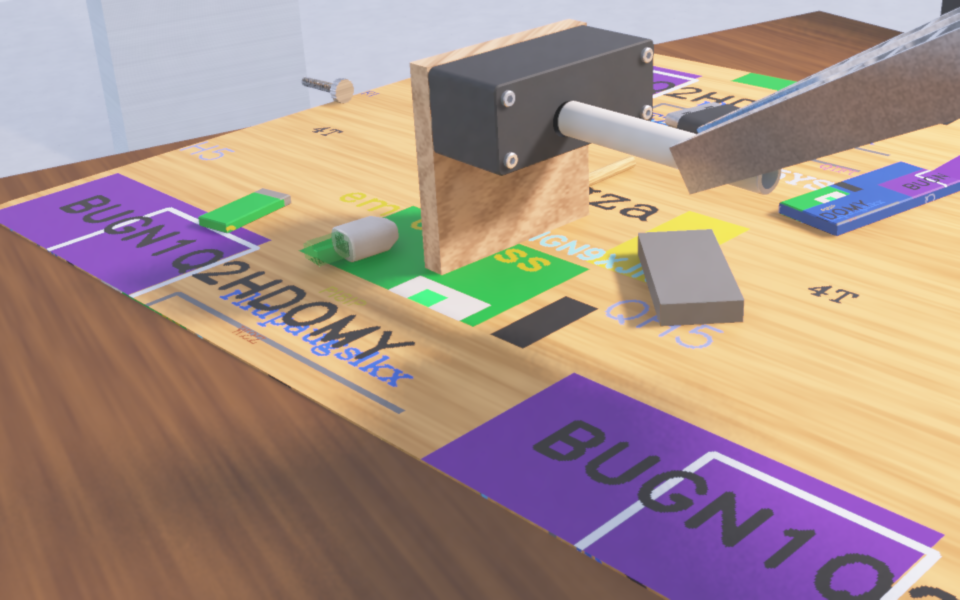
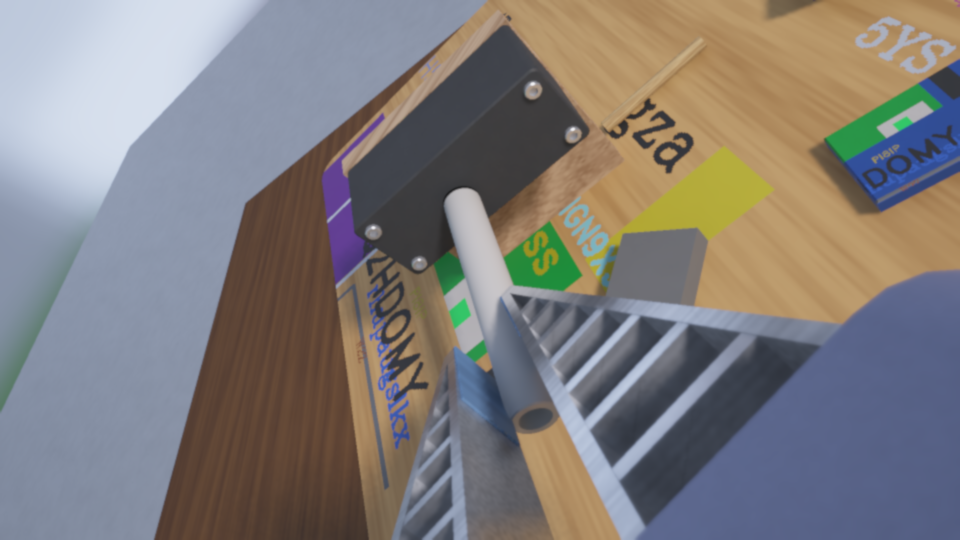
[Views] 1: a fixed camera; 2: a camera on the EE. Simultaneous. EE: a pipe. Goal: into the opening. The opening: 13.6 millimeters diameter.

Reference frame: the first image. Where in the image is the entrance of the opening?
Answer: [565, 119]

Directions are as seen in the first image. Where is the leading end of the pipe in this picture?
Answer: [570, 118]

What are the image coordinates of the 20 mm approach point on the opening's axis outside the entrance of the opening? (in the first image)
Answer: [604, 130]

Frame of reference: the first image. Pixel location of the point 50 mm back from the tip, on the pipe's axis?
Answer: [672, 147]

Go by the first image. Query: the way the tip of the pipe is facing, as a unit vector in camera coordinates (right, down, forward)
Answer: [-0.66, -0.31, 0.69]

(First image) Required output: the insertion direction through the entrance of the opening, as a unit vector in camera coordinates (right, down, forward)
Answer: [-0.66, -0.31, 0.69]

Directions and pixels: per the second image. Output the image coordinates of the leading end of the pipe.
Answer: [462, 204]

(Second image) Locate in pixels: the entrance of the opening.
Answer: [461, 202]

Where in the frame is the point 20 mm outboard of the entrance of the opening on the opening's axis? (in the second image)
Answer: [473, 236]

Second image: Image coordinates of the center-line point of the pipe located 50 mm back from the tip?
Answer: [496, 302]

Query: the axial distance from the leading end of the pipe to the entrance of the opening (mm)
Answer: 2.2 mm

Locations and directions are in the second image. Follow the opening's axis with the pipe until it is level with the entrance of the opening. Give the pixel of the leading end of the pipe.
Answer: [461, 200]

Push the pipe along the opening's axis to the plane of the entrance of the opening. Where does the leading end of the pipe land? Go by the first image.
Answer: [566, 117]
